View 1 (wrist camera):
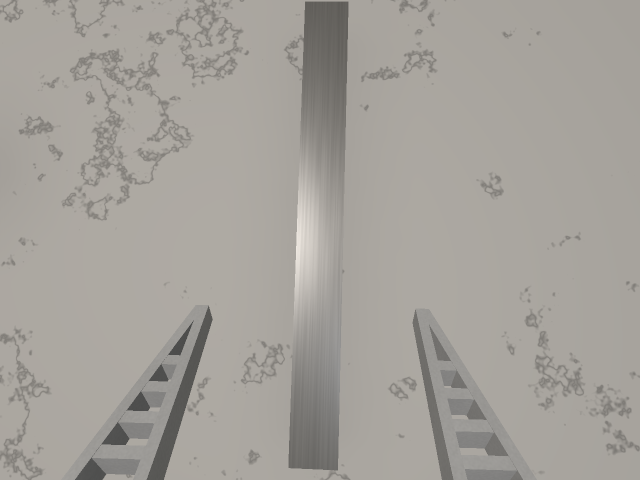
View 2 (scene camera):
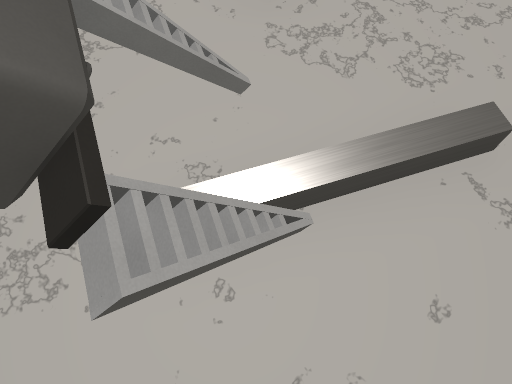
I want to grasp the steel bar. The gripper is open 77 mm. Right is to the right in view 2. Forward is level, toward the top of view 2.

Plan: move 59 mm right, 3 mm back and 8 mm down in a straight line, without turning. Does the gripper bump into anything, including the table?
No.
